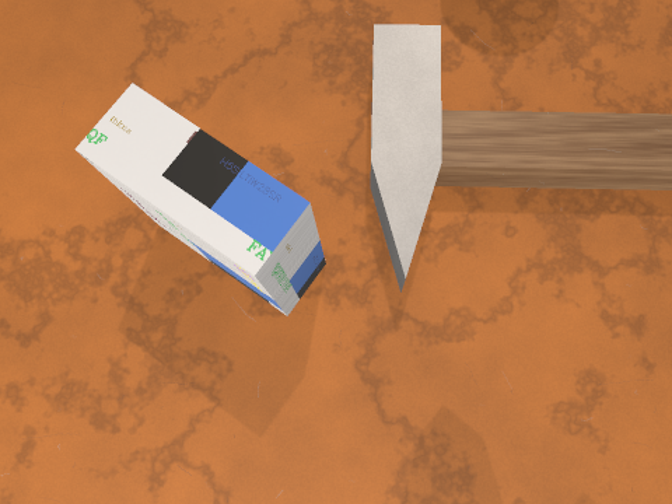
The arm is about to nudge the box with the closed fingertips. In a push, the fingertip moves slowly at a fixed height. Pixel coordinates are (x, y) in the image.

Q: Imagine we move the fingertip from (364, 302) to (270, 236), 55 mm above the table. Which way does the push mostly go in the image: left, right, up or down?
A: left

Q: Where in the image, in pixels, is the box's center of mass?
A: (220, 215)

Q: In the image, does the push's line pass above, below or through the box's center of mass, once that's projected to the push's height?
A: Through it

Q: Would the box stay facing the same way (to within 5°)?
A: Yes.
